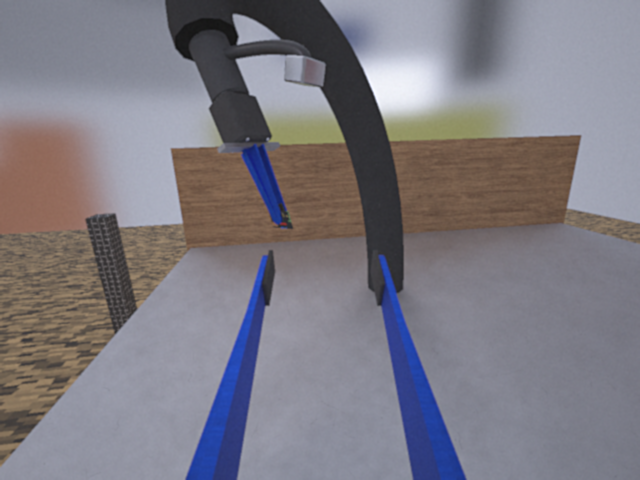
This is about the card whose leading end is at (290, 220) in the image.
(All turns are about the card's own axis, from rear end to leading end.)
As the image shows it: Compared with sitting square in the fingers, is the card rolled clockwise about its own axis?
no
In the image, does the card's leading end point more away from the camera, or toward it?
toward
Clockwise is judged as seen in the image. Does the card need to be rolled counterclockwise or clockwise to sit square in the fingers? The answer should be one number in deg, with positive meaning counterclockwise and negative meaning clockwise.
-14
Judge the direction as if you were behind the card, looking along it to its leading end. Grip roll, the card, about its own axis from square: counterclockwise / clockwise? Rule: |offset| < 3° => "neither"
clockwise
